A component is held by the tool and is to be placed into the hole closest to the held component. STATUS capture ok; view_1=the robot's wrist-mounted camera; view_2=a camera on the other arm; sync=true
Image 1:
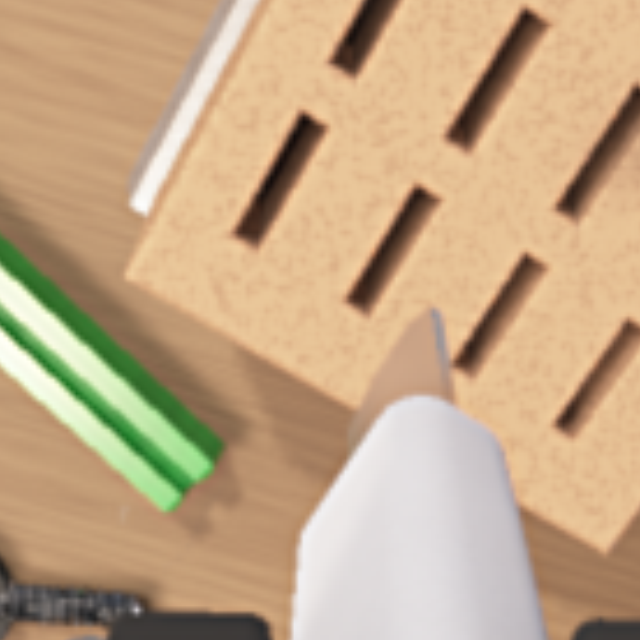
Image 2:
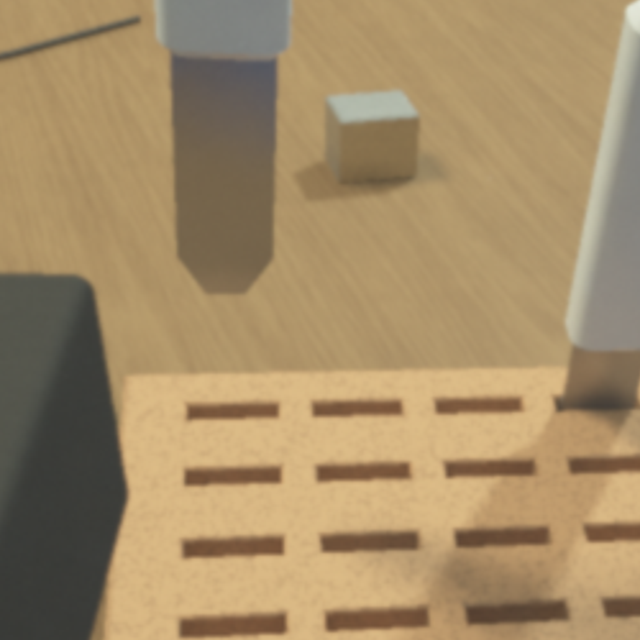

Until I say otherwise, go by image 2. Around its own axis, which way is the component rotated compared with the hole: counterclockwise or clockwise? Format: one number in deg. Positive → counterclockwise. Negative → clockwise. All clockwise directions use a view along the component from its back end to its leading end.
-1

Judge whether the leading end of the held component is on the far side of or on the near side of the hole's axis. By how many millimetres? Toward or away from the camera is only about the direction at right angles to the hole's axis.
2 mm to the far side

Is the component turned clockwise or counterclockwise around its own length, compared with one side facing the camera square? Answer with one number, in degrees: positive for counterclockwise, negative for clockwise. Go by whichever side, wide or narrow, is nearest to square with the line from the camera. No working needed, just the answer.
-2

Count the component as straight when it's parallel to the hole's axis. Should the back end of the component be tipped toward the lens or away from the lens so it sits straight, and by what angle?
Toward the lens, 3°

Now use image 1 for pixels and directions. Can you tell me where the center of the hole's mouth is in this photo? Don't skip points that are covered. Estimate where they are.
(393, 252)

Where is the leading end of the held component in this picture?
(393, 351)

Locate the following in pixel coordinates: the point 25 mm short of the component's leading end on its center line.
(397, 421)

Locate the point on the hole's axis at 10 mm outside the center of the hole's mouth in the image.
(396, 273)

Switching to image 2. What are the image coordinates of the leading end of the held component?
(225, 293)

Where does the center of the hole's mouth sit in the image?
(233, 475)

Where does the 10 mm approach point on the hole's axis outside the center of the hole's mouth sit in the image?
(231, 440)

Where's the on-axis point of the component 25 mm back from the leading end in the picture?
(224, 169)

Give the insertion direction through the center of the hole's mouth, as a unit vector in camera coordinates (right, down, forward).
[-0.09, 0.71, 0.70]

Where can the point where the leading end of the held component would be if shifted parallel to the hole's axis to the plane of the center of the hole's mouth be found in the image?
(232, 466)

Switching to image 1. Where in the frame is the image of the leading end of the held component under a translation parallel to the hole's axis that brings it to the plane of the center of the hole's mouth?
(378, 245)
